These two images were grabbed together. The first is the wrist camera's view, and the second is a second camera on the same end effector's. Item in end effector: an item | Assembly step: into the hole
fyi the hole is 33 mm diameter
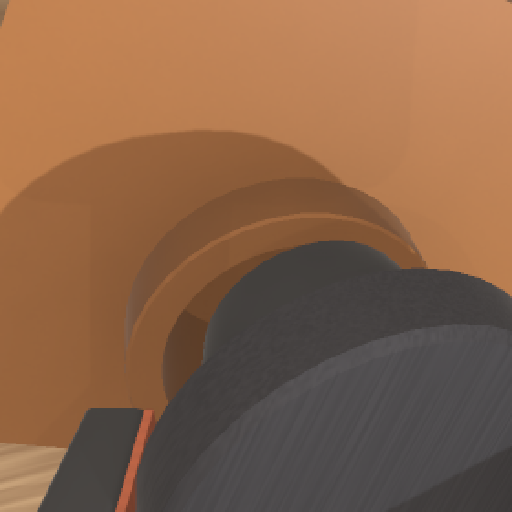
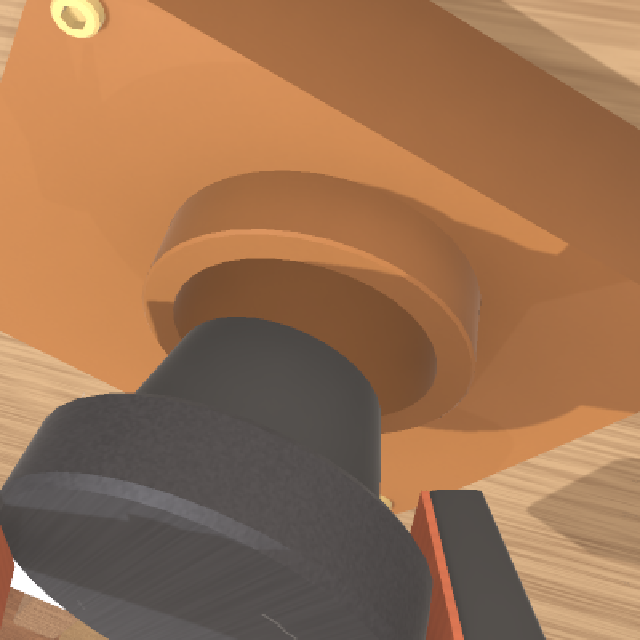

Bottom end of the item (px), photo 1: [311, 329]
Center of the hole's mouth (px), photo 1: [293, 353]
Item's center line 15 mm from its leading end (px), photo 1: [349, 420]
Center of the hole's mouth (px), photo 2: [300, 346]
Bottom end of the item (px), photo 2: [276, 389]
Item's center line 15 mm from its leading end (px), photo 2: [234, 498]
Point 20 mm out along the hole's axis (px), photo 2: [258, 506]
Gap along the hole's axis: 3 mm
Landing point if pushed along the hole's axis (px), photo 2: [282, 367]
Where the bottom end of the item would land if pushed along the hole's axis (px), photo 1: [306, 314]
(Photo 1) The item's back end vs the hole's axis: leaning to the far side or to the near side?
Far side
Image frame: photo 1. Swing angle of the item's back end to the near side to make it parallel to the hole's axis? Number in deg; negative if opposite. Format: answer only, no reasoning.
4.5
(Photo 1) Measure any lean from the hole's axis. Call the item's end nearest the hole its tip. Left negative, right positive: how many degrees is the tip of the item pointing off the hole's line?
-3.9°
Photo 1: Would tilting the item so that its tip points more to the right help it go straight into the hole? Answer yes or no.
yes
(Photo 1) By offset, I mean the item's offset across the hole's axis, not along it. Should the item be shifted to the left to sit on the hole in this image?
Yes
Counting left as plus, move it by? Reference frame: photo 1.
3 mm
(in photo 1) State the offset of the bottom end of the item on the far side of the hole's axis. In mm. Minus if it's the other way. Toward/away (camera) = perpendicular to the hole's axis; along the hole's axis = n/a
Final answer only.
-5
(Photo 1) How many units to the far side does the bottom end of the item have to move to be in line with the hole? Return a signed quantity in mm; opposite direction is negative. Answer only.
5
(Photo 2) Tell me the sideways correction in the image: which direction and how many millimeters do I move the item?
Right, 1 mm
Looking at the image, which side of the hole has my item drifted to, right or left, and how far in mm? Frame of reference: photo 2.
Left, 1 mm
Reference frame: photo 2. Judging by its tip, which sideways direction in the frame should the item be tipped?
Left
